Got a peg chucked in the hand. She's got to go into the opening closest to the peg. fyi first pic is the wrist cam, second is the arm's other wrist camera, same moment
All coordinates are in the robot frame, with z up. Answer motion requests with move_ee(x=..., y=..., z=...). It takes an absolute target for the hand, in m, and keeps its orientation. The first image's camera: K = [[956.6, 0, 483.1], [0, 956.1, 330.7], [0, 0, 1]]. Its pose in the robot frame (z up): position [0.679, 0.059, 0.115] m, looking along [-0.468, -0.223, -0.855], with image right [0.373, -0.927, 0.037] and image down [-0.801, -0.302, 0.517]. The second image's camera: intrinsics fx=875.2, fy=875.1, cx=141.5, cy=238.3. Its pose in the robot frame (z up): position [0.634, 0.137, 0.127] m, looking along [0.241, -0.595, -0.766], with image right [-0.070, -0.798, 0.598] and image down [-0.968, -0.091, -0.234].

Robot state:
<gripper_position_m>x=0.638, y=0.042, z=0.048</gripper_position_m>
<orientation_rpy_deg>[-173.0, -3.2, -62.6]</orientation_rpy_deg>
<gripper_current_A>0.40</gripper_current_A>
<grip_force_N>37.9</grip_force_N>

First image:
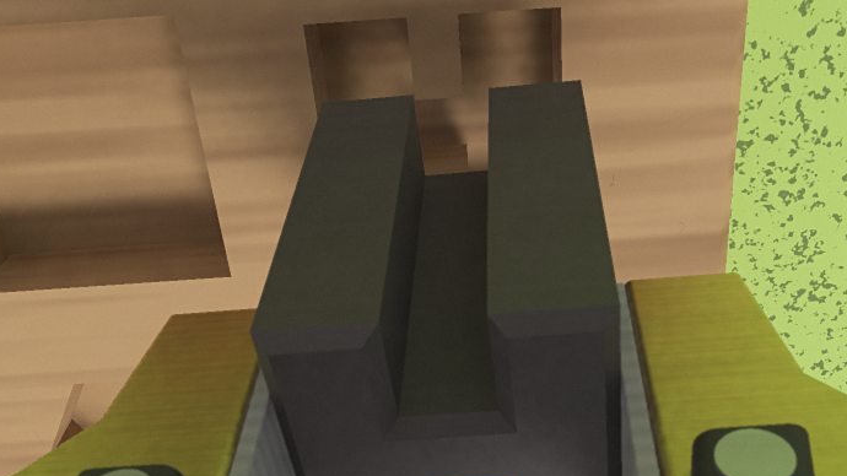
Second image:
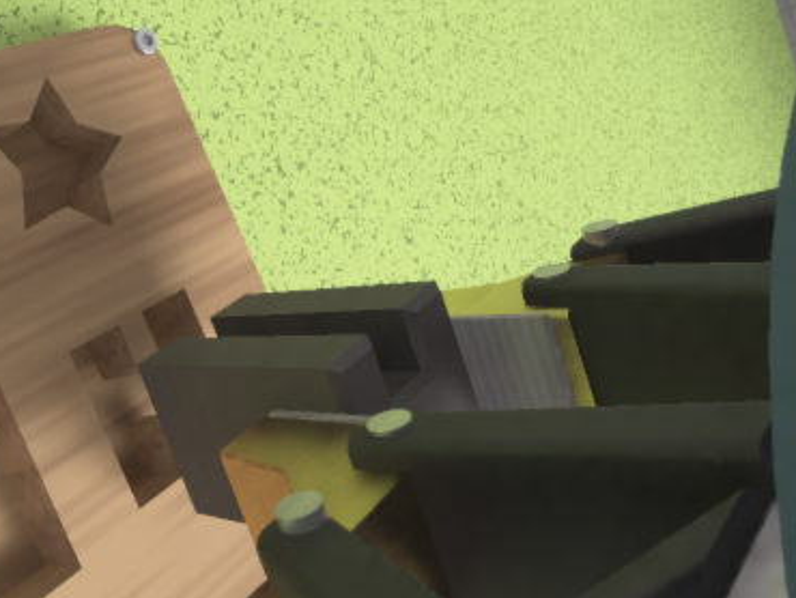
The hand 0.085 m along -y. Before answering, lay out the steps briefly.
Now at x=0.638, y=0.042, z=0.048
Move by x=0.000, y=-0.085, z=0.000
x: 0.638 + 0.000 = 0.638
y: 0.042 - 0.085 = -0.043
z: 0.048 + 0.000 = 0.048
Answer: move_ee(x=0.638, y=-0.043, z=0.048)
